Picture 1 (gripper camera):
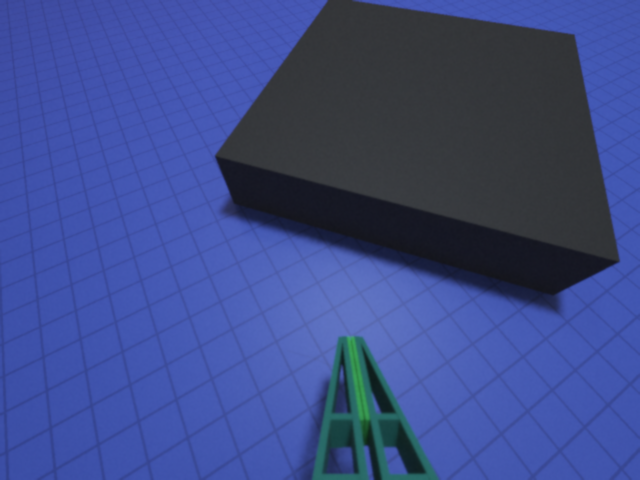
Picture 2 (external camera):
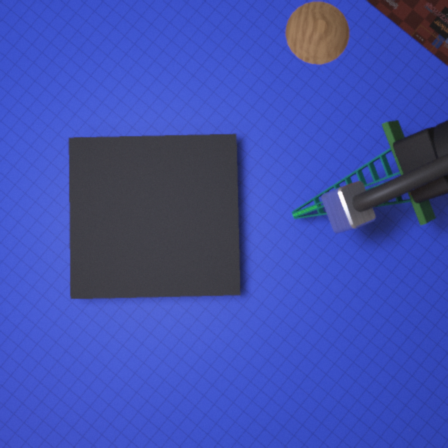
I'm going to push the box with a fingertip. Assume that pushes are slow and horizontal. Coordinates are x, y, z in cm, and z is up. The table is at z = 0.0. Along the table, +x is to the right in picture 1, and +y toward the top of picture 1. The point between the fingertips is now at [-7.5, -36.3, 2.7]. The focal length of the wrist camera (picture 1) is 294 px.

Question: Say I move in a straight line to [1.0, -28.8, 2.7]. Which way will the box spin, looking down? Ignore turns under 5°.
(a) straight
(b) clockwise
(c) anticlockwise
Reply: c
